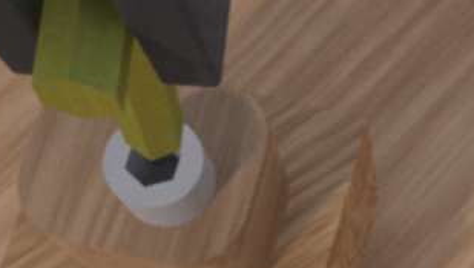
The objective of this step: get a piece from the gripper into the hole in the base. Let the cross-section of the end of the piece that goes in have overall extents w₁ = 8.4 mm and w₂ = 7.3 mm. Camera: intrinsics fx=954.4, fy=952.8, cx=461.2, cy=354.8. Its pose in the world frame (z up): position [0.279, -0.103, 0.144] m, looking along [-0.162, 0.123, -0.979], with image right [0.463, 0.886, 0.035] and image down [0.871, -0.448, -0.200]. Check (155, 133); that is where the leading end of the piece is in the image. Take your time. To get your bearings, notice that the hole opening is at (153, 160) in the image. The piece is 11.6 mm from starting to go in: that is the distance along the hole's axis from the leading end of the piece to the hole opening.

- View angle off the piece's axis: 23.6°
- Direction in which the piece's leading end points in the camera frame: [-0.19, 0.17, 0.97]
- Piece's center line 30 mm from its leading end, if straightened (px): (76, 13)
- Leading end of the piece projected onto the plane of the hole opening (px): (177, 166)
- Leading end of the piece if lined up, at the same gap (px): (129, 126)
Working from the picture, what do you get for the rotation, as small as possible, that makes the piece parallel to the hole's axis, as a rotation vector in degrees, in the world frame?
[7, -5, 0]
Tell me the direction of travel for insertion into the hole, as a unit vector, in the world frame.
[0.00, 0.00, -1.00]
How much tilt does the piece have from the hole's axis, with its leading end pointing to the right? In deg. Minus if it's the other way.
-8.7
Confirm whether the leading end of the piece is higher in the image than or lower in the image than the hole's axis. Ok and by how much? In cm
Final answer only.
Lower, 0.1 cm
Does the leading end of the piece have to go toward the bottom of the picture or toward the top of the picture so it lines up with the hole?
Up
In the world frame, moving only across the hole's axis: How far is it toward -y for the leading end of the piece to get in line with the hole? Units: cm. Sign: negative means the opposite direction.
0.3
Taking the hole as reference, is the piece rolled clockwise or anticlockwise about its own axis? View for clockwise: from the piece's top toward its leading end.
Anticlockwise
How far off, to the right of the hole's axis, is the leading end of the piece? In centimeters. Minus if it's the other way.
0.4
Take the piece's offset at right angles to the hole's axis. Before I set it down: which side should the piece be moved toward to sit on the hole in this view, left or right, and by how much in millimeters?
Left, 4 millimeters
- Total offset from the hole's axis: 0.4 cm
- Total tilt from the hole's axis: 8.8°
